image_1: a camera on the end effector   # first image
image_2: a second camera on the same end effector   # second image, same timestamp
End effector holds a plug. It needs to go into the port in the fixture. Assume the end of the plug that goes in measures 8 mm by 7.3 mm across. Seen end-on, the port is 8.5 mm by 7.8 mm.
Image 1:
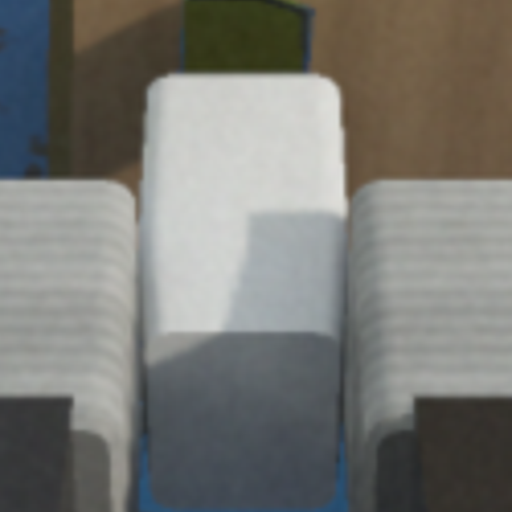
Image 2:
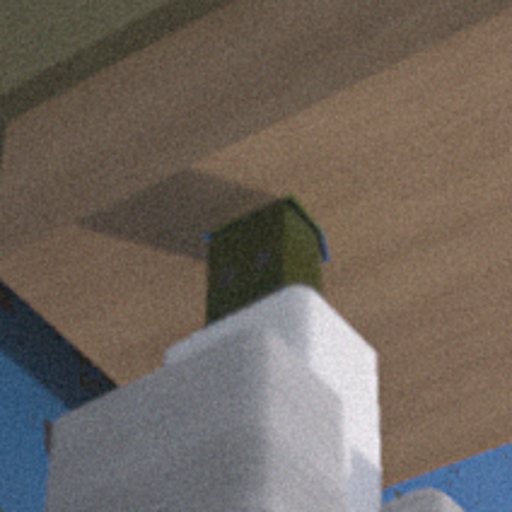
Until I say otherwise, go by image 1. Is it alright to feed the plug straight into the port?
Not yet. Twist the plug 3.2° clockwise, as seen from its rear end. Then slide it straight in.
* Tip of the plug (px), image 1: (243, 48)
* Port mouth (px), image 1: (246, 45)
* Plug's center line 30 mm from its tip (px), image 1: (243, 383)
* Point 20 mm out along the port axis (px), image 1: (246, 253)
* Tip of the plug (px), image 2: (271, 244)
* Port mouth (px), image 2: (273, 244)
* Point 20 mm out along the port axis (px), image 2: (272, 427)
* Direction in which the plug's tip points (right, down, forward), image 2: [0.00, -0.83, 0.56]
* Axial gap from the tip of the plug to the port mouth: 0.2 mm
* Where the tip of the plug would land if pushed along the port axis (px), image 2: (271, 243)
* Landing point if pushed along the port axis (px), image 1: (243, 46)
